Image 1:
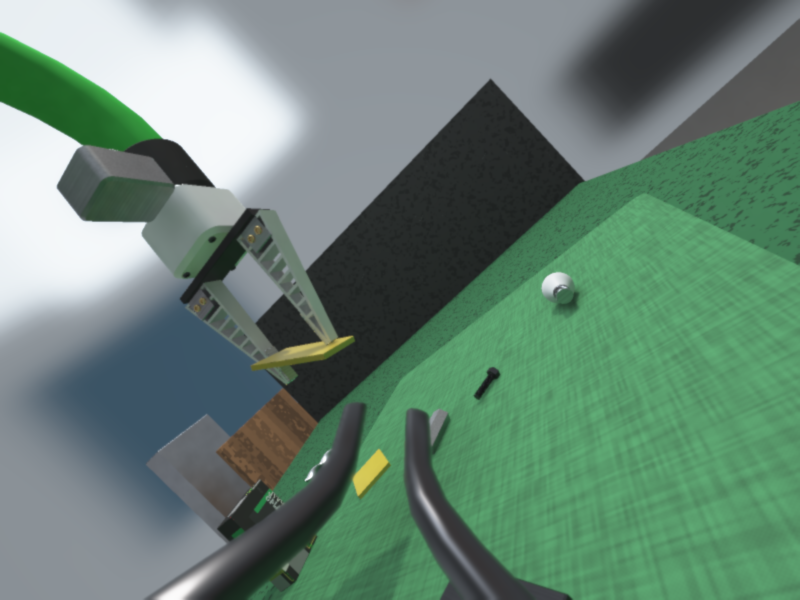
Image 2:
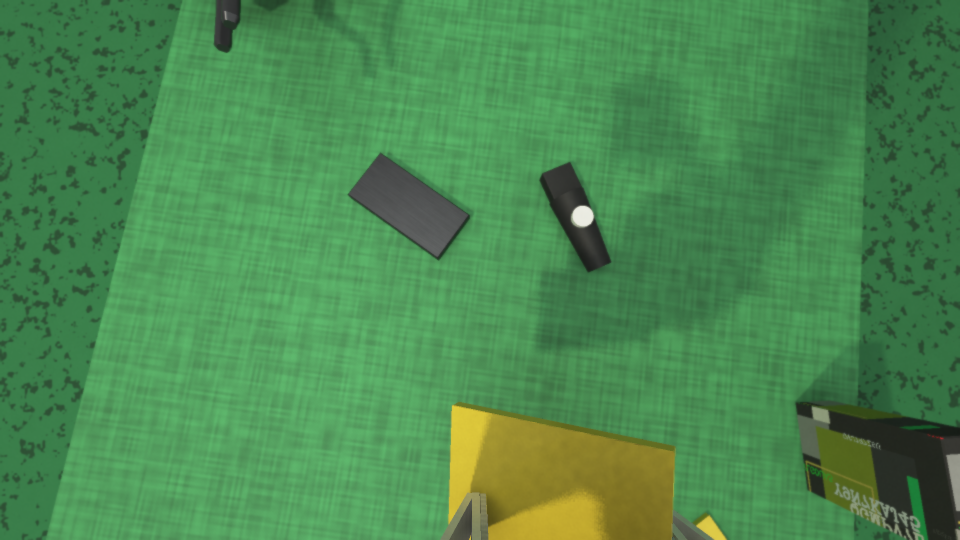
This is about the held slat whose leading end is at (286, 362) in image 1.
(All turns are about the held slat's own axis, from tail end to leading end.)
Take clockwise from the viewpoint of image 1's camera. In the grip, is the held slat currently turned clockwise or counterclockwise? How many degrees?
29° clockwise

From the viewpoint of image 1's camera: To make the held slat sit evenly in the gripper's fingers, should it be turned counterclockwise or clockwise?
Counterclockwise

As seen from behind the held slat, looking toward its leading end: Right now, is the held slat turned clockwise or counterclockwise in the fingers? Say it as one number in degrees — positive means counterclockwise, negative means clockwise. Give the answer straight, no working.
+29
